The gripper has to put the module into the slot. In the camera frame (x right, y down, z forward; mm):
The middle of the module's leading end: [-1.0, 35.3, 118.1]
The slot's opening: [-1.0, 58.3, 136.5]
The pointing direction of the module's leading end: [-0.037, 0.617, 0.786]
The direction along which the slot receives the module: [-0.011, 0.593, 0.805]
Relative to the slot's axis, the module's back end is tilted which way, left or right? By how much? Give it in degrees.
Right, 1°
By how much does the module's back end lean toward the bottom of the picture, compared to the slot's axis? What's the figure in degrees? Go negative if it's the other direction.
-2
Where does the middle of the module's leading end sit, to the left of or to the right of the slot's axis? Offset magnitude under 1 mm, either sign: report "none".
none
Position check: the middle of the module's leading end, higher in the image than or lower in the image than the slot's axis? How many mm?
Higher, 7.6 mm
